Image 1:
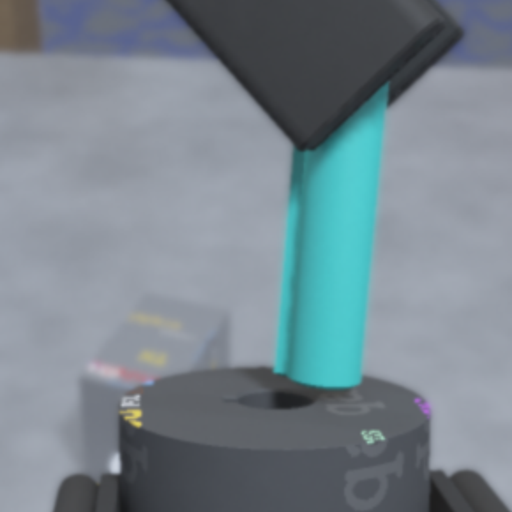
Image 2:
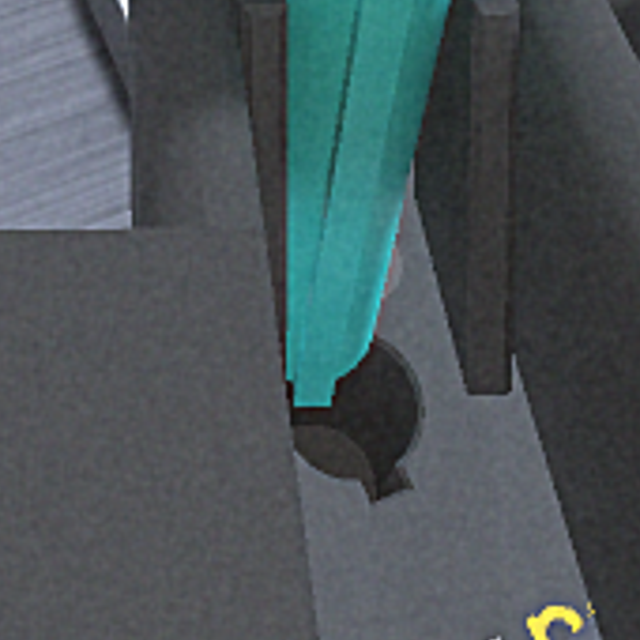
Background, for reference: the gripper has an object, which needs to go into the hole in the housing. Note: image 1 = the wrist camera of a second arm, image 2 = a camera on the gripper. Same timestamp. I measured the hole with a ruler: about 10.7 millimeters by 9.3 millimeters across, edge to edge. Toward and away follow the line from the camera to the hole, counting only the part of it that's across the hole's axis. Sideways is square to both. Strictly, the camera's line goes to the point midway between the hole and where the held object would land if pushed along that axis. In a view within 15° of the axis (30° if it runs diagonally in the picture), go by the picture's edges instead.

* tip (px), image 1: [323, 381]
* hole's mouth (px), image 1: [275, 398]
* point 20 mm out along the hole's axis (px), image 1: [276, 234]
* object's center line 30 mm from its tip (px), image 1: [345, 133]
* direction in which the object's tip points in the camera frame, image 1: [-0.06, 0.99, 0.15]
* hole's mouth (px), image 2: [349, 405]
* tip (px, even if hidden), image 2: [306, 318]
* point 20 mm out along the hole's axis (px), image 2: [383, 325]
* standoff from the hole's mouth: 1.9 mm
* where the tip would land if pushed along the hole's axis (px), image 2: [304, 326]
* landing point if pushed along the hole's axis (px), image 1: [323, 396]
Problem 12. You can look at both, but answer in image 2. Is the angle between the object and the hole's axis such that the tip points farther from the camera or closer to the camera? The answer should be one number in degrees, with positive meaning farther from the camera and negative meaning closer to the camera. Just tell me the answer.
-3
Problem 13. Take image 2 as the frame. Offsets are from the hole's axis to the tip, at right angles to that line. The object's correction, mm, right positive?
4.6 mm
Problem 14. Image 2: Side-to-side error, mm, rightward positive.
-4.6 mm
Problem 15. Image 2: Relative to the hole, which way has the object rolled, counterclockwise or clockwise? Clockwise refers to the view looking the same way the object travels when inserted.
clockwise
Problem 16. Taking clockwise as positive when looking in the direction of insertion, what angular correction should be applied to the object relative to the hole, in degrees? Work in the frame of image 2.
-22°
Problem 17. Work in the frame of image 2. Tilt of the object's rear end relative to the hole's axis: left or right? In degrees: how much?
left, 3°
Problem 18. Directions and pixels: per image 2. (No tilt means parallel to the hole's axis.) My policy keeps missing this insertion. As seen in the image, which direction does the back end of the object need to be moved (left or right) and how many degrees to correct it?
Right, 3 degrees
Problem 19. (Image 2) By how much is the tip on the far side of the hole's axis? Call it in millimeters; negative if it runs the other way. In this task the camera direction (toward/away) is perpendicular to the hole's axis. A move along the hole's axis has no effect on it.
3.7
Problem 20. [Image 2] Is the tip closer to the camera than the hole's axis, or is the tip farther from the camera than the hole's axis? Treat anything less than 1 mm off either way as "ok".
farther
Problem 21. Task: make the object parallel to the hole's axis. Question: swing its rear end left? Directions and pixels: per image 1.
yes
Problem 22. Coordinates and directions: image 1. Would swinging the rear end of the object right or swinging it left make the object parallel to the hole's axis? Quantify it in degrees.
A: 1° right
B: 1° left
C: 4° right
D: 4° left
D
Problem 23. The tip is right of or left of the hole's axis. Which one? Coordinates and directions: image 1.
right
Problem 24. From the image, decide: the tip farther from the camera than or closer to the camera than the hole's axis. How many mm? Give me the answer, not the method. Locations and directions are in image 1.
farther, 1.3 mm
